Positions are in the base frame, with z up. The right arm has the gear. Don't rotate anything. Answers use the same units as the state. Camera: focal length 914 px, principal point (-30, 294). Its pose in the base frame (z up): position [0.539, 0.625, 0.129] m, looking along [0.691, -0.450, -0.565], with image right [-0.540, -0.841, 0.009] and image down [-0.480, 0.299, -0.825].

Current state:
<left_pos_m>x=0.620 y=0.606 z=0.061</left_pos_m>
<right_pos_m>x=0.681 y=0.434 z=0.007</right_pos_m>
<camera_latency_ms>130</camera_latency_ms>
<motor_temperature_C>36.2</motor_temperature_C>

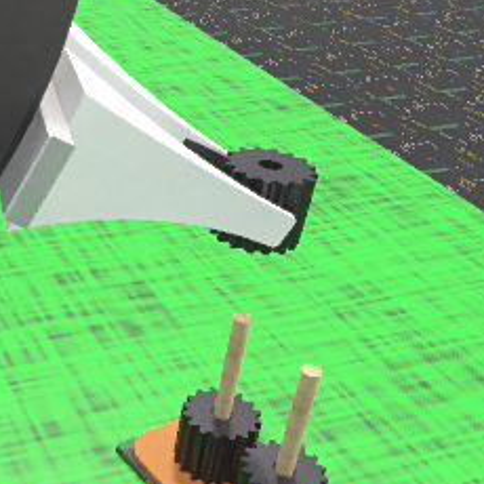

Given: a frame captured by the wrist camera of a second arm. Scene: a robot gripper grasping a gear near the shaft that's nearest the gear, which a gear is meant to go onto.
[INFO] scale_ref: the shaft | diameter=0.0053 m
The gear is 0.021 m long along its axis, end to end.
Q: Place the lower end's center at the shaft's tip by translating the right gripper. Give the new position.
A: x=0.678 y=0.435 z=-0.020
